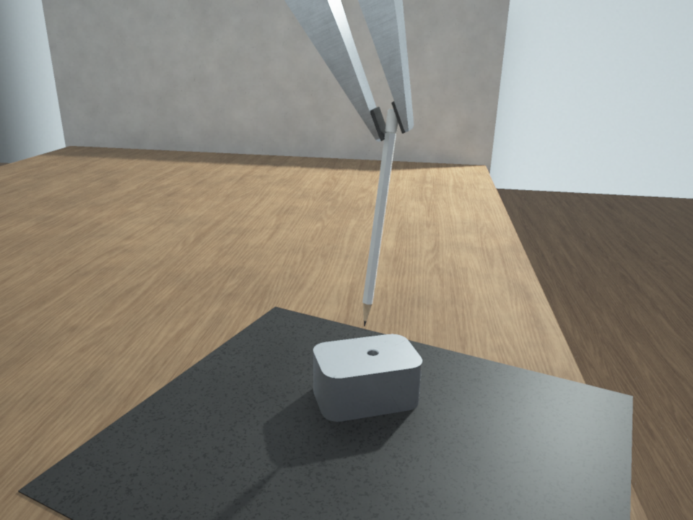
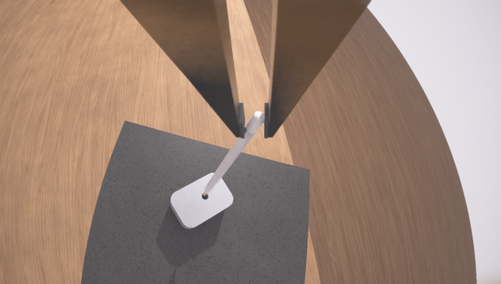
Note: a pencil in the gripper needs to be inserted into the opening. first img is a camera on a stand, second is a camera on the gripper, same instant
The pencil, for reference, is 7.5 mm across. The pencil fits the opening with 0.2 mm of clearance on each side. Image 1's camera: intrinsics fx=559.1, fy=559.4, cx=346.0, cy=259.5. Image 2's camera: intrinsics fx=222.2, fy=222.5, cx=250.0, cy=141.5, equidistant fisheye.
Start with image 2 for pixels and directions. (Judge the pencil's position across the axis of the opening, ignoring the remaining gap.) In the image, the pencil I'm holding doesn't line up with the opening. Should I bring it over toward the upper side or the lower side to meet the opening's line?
upper
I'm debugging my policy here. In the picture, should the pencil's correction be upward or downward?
Upward
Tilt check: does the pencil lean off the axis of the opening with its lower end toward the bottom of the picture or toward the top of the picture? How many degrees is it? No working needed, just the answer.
7° down
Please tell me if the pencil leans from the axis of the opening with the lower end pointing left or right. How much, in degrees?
3° left
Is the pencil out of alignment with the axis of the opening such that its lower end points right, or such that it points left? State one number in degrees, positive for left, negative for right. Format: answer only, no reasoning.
3
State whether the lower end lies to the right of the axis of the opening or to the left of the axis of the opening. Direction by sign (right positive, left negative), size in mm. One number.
-5.5
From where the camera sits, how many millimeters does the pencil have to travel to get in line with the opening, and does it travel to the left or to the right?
5.5 mm, to the right
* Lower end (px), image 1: (364,326)
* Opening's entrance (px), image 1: (372,352)
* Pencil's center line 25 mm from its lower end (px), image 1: (369,292)
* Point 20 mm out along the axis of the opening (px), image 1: (373,327)
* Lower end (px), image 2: (203,195)
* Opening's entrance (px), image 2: (205,196)
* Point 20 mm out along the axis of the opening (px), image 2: (208,192)
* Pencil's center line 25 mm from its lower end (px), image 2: (208,188)
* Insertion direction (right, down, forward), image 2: [-0.35, 0.41, 0.84]
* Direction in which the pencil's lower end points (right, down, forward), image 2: [-0.40, 0.52, 0.76]
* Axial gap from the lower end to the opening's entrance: 22.3 mm
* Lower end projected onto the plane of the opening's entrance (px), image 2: (200,199)
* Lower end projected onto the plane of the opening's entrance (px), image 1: (363,354)
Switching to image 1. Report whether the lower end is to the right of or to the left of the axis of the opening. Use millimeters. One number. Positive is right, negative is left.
-6.5
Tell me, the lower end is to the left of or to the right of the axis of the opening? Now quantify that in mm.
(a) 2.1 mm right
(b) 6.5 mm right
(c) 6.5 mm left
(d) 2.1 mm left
c
